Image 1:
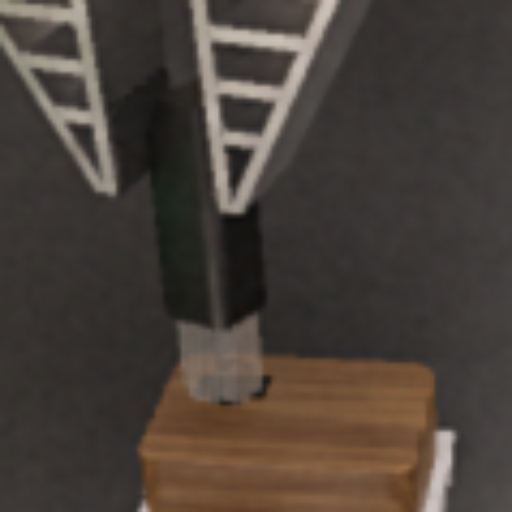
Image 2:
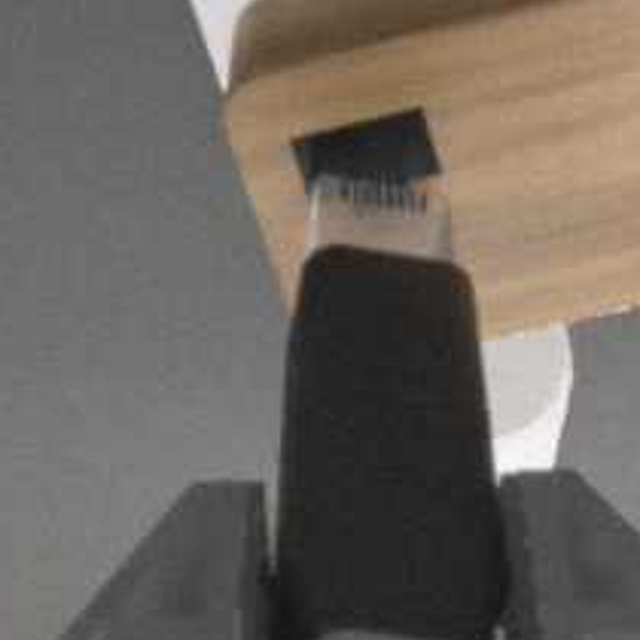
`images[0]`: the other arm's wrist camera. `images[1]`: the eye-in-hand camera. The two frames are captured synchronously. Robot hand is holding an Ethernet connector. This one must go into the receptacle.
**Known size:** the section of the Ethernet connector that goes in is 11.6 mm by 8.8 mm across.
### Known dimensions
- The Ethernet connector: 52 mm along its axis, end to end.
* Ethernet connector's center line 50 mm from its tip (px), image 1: [197, 110]
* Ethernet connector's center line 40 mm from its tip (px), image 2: [385, 544]
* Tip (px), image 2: [376, 215]
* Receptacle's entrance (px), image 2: [365, 156]

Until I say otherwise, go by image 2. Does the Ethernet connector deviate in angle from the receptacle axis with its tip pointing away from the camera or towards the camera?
Away

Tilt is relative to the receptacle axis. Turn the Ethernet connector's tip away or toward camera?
toward
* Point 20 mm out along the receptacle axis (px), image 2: [372, 294]
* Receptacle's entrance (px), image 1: [232, 385]
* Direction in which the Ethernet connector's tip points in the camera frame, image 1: [0.01, 0.88, 0.48]
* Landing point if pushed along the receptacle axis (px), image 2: [375, 199]

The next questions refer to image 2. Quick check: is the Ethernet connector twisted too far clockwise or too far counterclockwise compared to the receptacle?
clockwise

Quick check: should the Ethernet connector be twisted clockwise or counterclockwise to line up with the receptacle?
counterclockwise
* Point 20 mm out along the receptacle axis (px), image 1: [223, 284]
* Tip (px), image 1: [223, 388]

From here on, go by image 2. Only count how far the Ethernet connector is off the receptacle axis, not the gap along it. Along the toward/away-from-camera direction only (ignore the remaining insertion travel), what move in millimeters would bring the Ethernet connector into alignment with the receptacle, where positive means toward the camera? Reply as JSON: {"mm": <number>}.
{"mm": 4.5}

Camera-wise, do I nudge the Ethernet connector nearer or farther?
nearer
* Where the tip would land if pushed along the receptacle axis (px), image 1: [224, 400]
